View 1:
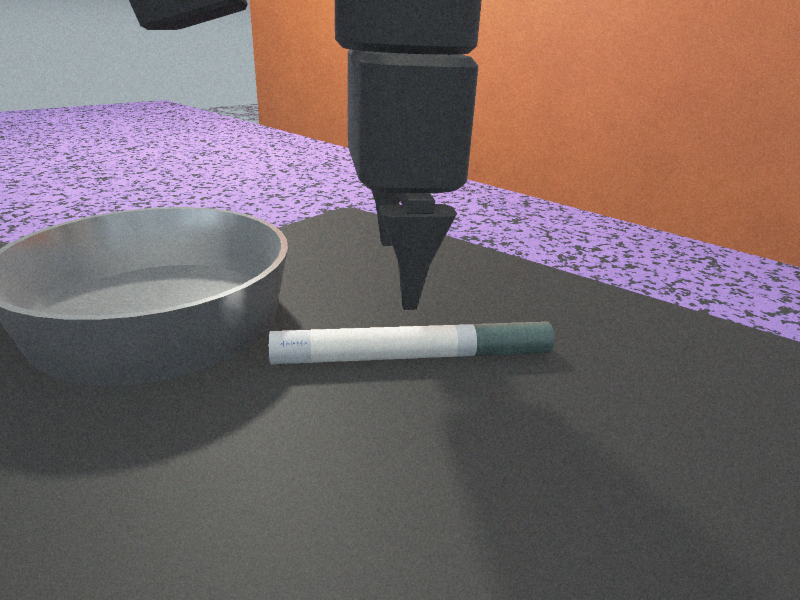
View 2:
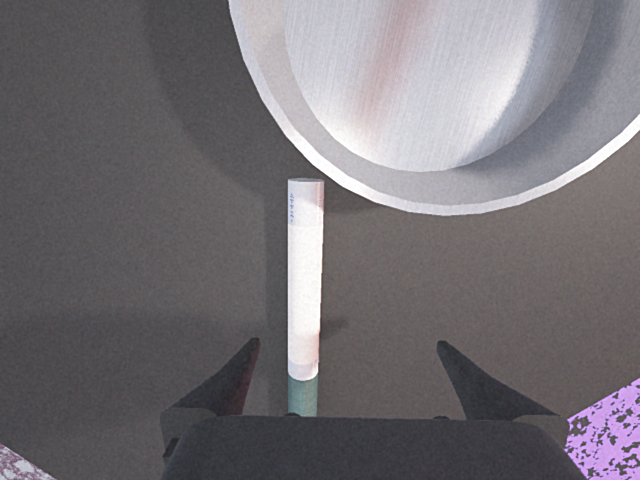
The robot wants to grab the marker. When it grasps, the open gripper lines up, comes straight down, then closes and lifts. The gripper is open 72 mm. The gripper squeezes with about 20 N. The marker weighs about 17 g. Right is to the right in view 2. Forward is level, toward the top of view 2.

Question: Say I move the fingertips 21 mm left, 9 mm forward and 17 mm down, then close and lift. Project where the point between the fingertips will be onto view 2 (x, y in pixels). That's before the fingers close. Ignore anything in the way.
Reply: [298, 304]

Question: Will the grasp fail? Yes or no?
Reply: Yes
